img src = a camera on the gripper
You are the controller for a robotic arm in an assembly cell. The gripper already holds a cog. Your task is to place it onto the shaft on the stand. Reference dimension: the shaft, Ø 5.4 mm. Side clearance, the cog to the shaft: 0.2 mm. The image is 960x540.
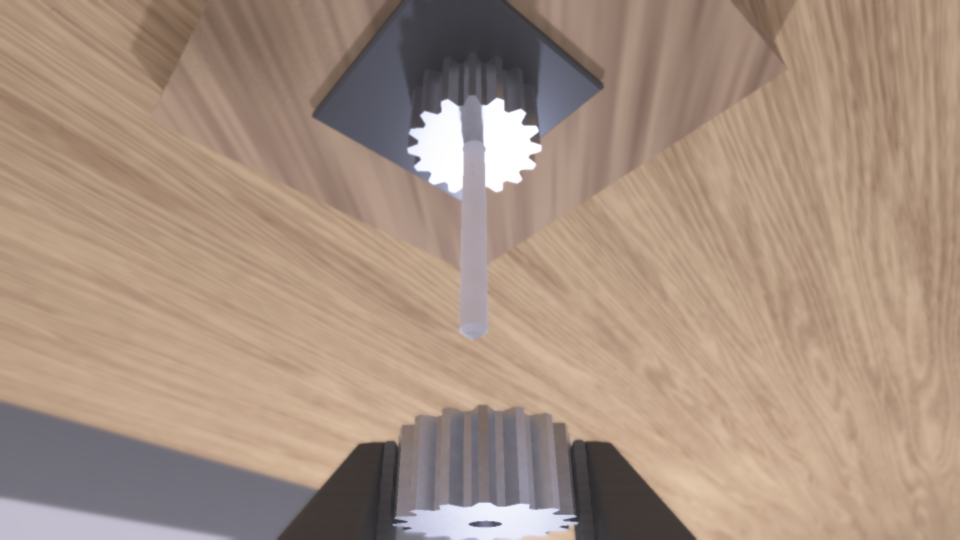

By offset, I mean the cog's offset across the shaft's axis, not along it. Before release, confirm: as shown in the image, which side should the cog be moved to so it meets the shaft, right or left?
Left
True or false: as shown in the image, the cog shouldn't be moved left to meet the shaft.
False
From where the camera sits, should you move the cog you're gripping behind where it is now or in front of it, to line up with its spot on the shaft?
In front
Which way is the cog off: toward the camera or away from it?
Away from the camera, 9 mm.
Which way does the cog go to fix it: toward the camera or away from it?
Toward the camera, 9 mm.
